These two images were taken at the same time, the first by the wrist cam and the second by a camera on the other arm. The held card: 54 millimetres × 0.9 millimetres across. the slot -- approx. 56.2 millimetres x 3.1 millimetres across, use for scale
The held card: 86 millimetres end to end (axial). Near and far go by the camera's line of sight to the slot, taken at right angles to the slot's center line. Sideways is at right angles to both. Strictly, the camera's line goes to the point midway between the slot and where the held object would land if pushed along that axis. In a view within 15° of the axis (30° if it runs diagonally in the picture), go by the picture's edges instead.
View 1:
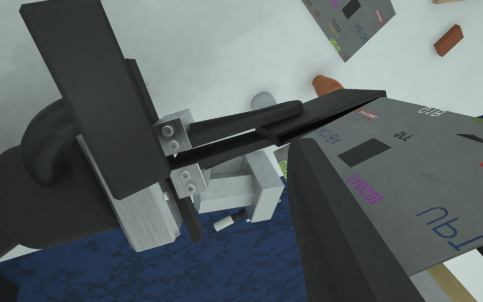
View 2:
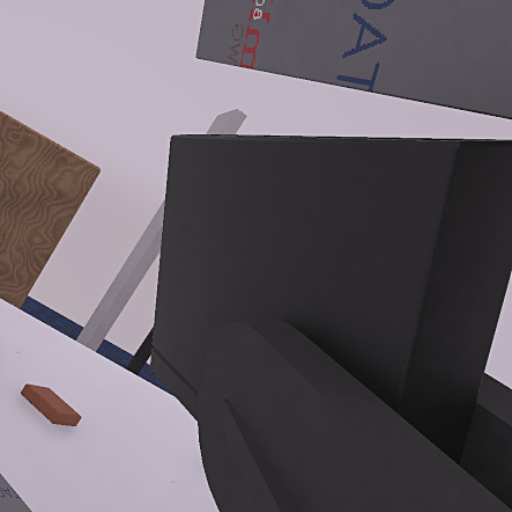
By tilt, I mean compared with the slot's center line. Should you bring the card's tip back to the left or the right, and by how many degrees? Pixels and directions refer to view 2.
The right, 5°

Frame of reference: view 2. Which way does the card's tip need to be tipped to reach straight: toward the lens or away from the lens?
Toward the lens, by 10°.

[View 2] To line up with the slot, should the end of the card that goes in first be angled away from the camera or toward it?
toward

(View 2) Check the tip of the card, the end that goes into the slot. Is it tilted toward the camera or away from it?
Away from it

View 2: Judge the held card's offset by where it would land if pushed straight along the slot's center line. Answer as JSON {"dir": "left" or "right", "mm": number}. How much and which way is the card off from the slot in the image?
{"dir": "right", "mm": 4}

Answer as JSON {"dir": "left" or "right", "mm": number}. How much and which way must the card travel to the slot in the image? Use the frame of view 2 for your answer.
{"dir": "left", "mm": 4}

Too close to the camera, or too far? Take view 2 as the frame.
Too close.
